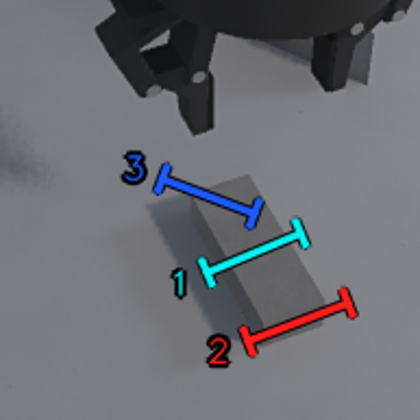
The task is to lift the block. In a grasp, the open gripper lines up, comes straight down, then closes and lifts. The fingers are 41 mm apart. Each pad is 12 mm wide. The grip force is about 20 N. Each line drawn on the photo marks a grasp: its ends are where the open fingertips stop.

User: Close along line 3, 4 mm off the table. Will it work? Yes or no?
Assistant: No
